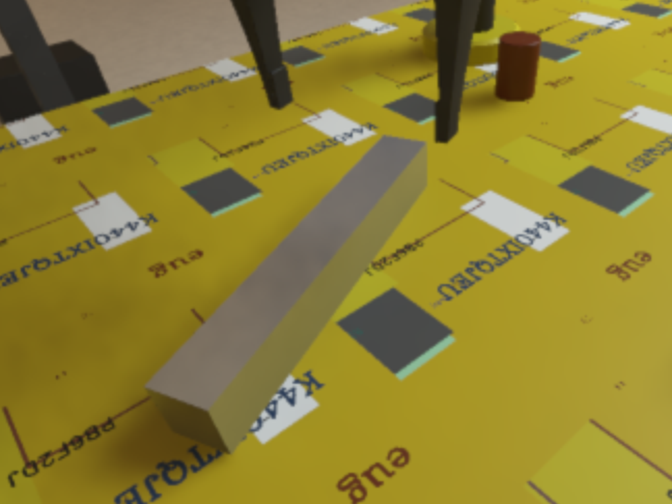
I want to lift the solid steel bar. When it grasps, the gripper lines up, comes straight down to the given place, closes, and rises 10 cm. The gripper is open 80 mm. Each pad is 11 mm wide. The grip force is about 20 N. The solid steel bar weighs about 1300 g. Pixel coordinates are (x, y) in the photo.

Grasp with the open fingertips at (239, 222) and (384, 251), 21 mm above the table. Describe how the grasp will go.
It's held firmly, and lifts cleanly.
